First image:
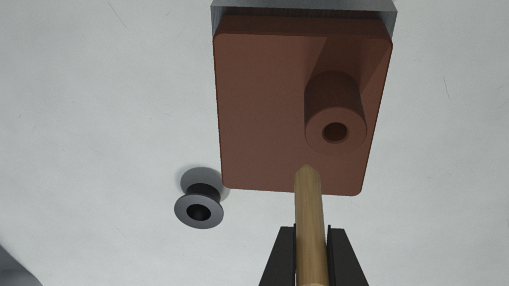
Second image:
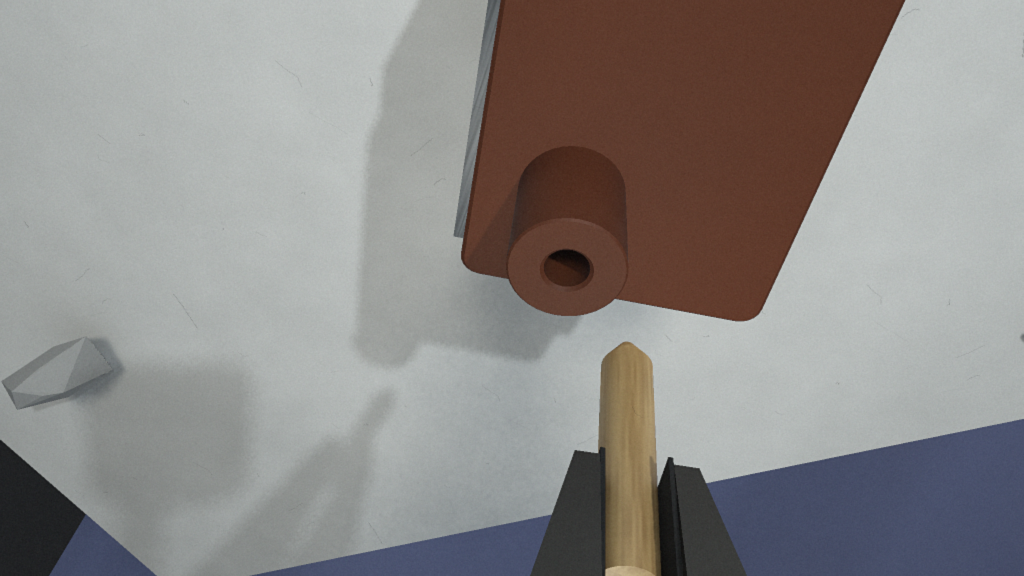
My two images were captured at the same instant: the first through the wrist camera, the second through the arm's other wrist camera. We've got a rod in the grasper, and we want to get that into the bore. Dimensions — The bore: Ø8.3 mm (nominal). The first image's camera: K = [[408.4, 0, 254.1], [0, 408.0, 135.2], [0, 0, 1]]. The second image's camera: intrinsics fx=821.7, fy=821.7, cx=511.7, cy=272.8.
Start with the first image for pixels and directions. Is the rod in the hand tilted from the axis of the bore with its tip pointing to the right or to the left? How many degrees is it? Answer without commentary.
1° left
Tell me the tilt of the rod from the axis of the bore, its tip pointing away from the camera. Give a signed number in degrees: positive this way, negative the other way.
-2
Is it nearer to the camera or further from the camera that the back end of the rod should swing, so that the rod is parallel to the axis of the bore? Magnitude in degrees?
2° nearer
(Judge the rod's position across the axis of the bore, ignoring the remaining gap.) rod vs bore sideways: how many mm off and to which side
10.3 mm, left
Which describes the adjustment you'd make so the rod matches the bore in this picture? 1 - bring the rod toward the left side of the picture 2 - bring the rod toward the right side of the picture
2
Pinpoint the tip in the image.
x=306, y=166
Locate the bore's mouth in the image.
x=335, y=133
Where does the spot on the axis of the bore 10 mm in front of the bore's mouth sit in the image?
x=337, y=151
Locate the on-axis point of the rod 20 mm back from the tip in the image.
x=309, y=215
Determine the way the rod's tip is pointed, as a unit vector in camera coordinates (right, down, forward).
[0.06, -0.63, 0.78]
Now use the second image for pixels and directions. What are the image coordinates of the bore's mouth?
x=566, y=270
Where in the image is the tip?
x=626, y=347
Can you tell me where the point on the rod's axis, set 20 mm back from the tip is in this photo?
x=626, y=439
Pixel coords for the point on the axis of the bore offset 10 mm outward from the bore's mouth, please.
x=564, y=306
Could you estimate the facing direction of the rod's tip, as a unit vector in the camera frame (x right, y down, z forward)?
[0.11, -0.57, 0.81]
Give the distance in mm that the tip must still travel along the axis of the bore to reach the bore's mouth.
18.0 mm
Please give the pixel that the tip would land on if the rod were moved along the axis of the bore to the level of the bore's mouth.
x=624, y=278
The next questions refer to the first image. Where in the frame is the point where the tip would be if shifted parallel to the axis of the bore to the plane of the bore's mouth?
x=305, y=132
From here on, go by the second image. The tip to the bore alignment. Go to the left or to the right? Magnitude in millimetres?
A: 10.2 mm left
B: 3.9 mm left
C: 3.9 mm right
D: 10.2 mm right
A
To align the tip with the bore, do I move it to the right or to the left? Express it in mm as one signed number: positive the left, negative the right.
10.2
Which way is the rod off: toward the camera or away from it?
Away from the camera, 1.6 mm.
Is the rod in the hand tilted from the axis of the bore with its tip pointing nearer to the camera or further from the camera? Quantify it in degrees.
2° further
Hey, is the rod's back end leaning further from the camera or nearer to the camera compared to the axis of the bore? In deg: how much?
2° nearer
